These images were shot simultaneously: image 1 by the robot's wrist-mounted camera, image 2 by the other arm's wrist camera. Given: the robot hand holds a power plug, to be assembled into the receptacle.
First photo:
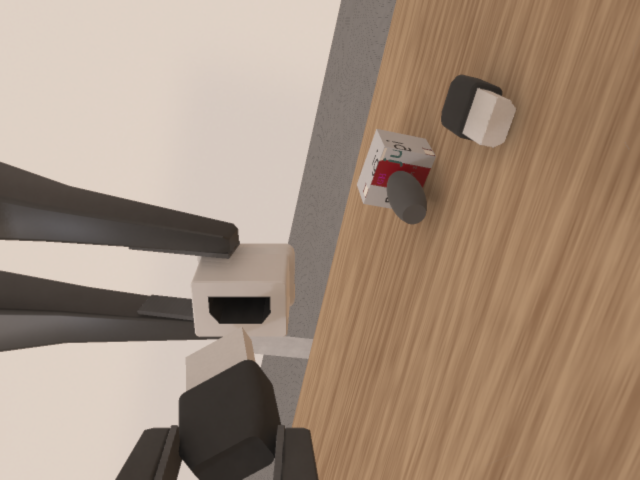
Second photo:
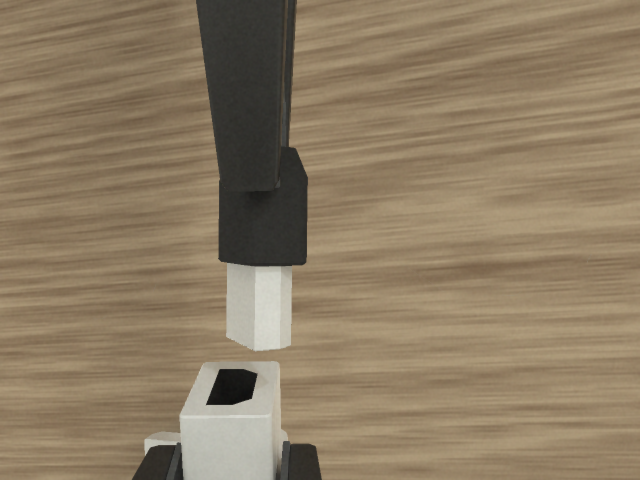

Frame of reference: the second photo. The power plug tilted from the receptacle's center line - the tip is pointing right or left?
Left
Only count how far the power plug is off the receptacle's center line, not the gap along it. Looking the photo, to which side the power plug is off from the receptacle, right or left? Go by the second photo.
Right
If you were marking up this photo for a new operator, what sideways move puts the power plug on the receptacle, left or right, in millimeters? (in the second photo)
Left, 5.9 mm
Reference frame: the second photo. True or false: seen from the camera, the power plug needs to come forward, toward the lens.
False
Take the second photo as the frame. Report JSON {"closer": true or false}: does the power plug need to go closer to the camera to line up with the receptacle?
{"closer": false}
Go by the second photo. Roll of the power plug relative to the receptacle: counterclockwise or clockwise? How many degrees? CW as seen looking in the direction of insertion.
Counterclockwise, 27°
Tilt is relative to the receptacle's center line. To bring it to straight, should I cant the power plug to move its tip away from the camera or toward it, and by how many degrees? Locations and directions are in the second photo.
Tip away from the camera, 11°
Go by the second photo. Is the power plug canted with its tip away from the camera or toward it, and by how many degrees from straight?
Tip toward the camera, 11°
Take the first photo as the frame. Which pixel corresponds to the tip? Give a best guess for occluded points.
(222, 352)
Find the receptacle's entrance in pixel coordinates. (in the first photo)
(239, 310)
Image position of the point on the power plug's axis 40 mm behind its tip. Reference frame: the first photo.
(233, 461)
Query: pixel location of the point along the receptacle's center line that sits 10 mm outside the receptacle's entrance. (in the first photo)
(235, 329)
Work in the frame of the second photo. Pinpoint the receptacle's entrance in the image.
(234, 385)
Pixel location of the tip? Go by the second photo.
(259, 342)
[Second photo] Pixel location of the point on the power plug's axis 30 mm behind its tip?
(261, 202)
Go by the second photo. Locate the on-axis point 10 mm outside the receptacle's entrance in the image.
(232, 343)
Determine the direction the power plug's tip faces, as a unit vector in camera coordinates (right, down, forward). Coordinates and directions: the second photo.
[-0.01, 1.00, 0.01]
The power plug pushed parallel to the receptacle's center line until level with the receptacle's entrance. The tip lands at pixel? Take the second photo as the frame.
(261, 393)
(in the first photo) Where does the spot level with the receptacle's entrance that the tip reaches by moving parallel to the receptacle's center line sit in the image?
(227, 329)
